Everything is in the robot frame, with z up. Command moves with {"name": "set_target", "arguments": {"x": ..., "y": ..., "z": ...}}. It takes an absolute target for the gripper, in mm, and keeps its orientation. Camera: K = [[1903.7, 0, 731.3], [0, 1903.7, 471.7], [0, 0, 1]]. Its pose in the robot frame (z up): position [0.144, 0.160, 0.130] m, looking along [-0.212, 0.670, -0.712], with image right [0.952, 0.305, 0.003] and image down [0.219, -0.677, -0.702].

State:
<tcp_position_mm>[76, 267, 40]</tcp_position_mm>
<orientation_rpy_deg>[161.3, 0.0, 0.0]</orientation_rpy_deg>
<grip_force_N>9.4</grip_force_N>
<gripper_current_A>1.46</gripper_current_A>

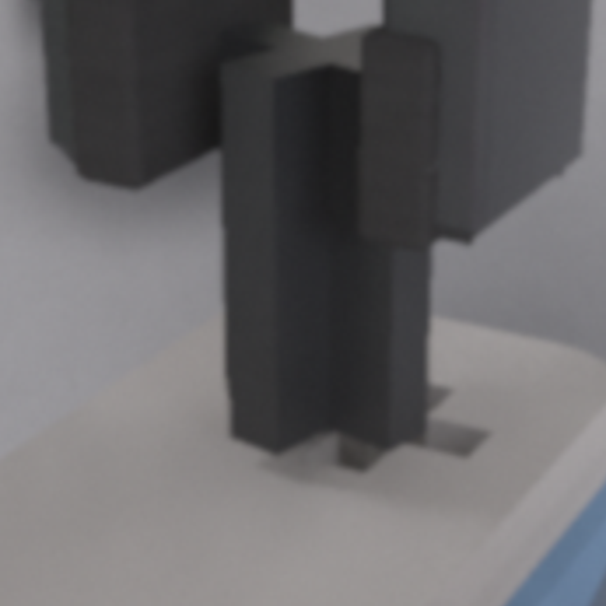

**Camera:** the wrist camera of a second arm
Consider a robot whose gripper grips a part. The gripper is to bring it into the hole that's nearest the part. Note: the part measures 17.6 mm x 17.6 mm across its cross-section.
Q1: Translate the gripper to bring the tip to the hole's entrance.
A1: {"name": "set_target", "arguments": {"x": 79, "y": 270, "z": 37}}
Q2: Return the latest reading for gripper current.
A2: 1.46 A
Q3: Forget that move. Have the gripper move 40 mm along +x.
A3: {"name": "set_target", "arguments": {"x": 116, "y": 267, "z": 40}}
